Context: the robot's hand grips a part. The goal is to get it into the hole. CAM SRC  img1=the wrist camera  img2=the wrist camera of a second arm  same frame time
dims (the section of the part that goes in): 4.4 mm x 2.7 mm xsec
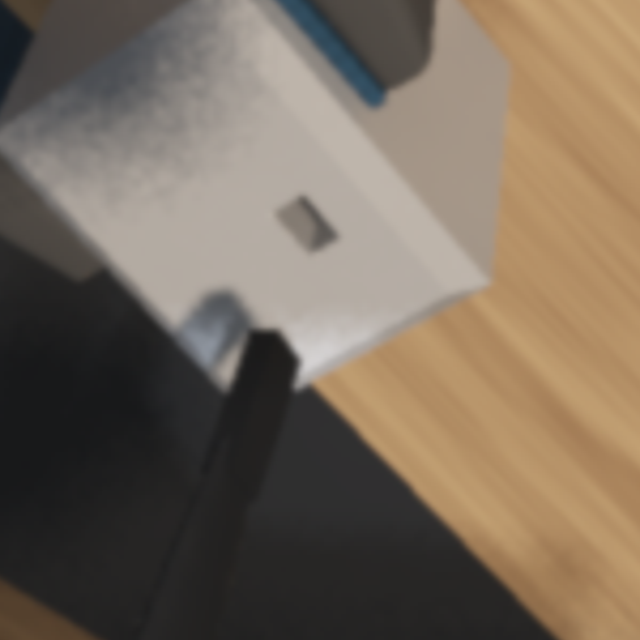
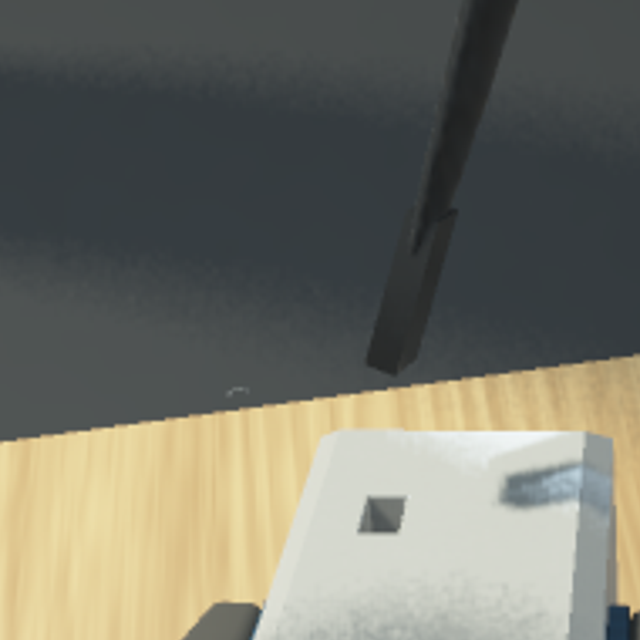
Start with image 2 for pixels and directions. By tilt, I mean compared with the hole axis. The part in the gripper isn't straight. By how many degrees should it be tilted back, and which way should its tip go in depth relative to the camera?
5.2°, tip away from the camera
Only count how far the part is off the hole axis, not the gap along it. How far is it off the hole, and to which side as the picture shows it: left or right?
1.8 mm to the right
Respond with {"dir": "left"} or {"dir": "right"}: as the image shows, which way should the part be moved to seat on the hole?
{"dir": "left"}
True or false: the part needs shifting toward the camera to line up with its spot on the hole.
True
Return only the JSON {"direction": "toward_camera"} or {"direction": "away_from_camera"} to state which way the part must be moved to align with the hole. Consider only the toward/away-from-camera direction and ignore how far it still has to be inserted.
{"direction": "toward_camera"}
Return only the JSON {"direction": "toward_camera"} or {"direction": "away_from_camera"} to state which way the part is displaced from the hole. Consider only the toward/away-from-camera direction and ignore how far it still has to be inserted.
{"direction": "away_from_camera"}
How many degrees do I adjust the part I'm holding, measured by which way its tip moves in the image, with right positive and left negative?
19.3°
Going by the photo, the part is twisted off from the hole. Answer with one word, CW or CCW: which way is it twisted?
CW
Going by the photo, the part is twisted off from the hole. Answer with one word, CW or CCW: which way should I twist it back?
CCW
